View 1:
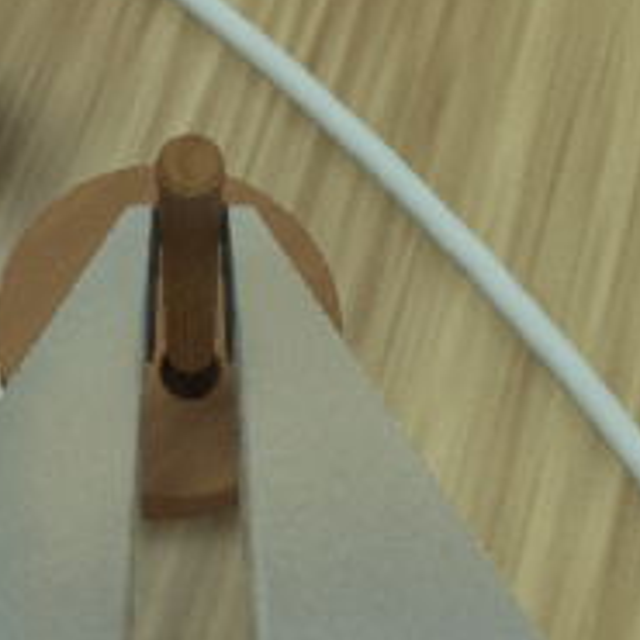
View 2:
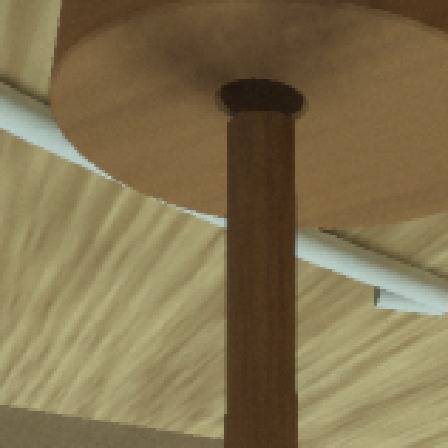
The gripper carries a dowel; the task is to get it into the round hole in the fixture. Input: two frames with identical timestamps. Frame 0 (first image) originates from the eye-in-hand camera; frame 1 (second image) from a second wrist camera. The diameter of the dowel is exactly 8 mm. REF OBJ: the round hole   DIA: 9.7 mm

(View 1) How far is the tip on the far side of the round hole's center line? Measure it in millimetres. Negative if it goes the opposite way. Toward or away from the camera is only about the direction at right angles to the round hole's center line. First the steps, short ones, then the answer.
View 1: tip at (190, 350), round hole at (189, 369)
View 2: tip at (260, 119), round hole at (261, 102)
Let g be the gap along the axis, d the offset away from view 1's camera, and s the offset to the right in view 1
s ≈ -0.9 mm
In view 1 it looks 3.1 mm out along the axis: 0.28 g + 0.96 d + 0.01 s = 3.1
In view 2 it looks 1.9 mm out along the axis: 0.88 g + 0.46 d - 0.12 s = 1.9
Solving: g = 0.4 mm, d = 3.1 mm
Answer: 3.1
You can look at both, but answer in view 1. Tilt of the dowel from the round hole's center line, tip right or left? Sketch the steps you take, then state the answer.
Tip at (190, 350)
50 mm back along its center line: (190, 239)
If it were straight, that would be at (223, 243)
The difference has a component of 32.5 px left
At about 7.64 px/mm, that's 32.5 / 7.64 = 4.3 mm
Its back end leans asin(4.3 / 50) = 5° that way, so its tip points right
Answer: Right
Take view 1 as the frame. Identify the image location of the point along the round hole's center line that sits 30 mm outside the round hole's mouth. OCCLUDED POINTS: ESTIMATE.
(207, 313)
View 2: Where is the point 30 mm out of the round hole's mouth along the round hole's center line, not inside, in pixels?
(237, 354)
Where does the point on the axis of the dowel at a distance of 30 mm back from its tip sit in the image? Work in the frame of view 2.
(260, 367)
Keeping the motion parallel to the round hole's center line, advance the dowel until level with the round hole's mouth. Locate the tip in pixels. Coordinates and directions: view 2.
(261, 116)
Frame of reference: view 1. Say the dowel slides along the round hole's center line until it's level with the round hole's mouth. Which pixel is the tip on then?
(190, 350)
